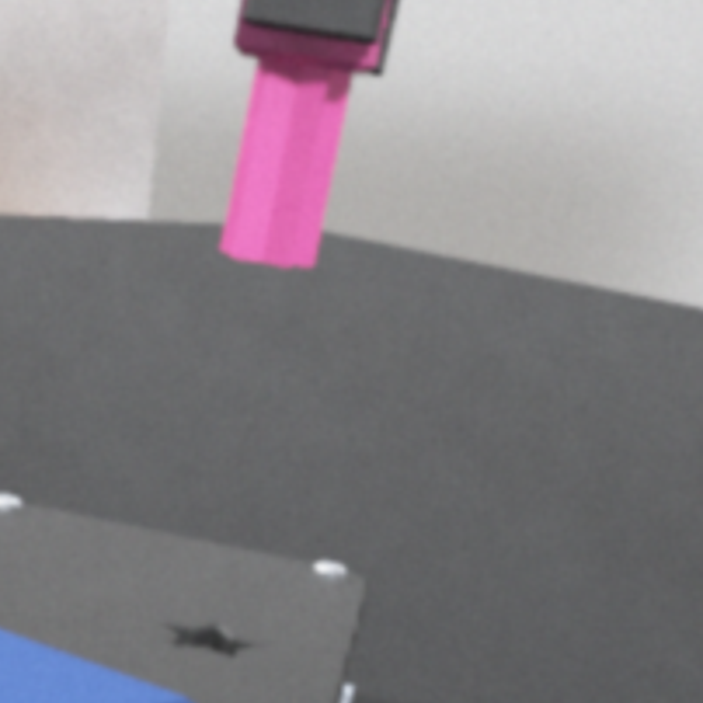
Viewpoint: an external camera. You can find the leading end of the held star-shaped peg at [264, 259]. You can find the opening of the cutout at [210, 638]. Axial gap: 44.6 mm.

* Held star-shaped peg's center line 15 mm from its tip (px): [293, 117]
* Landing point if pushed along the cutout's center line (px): [189, 639]
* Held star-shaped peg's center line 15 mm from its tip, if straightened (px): [293, 117]
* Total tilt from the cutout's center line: 0°
